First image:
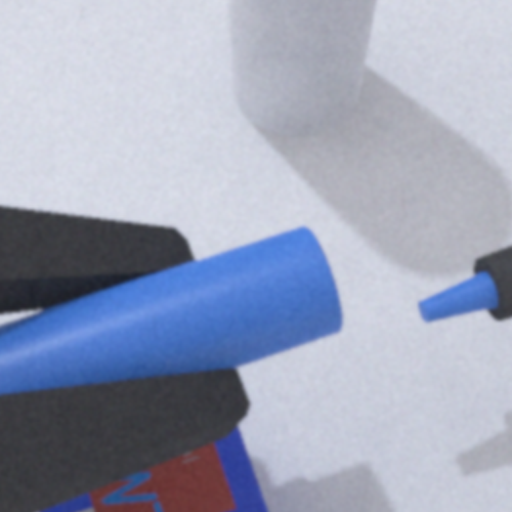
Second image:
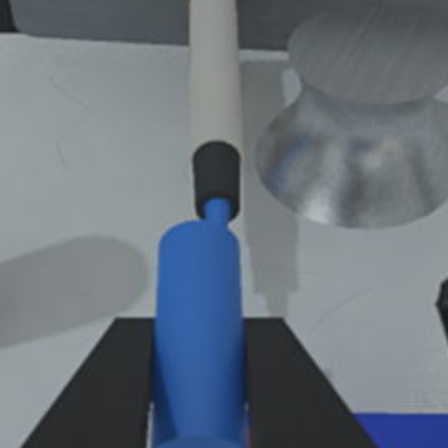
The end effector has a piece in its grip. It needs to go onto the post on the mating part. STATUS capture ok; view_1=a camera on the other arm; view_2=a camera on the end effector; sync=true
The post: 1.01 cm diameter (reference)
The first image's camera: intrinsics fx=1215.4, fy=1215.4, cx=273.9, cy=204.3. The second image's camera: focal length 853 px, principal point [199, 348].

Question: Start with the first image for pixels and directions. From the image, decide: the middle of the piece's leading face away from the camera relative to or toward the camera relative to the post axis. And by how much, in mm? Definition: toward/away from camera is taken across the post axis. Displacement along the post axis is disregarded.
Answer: Toward, 10.4 mm
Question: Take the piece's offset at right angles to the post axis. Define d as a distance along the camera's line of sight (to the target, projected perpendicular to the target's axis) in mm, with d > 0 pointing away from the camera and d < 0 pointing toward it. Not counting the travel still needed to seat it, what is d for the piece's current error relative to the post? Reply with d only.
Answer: -10.4
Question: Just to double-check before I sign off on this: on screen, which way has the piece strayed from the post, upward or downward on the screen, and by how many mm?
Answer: Upward, 8.2 mm
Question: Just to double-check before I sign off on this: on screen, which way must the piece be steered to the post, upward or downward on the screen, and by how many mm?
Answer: Downward, 8.2 mm
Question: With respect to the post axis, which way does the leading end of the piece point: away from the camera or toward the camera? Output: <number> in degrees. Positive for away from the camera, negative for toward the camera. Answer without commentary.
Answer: -0.9
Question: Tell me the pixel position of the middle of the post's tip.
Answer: [422, 312]
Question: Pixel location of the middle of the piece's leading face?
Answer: [322, 278]
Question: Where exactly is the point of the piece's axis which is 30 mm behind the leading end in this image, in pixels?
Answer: [87, 357]
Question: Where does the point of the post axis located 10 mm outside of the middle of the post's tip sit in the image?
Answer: [353, 336]
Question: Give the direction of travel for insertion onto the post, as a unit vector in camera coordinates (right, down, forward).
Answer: [0.93, -0.29, 0.20]
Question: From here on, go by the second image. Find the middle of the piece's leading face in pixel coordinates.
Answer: [199, 248]
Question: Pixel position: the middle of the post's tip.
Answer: [218, 243]
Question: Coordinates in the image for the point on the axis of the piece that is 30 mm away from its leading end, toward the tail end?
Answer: [199, 396]
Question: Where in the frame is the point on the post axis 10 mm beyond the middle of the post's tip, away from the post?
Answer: [219, 282]
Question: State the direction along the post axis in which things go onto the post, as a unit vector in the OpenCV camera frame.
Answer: [0.00, -0.79, 0.62]
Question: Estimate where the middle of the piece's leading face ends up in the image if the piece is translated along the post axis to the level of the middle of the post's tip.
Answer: [198, 192]
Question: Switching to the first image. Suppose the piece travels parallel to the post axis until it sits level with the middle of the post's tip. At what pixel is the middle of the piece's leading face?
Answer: [424, 244]
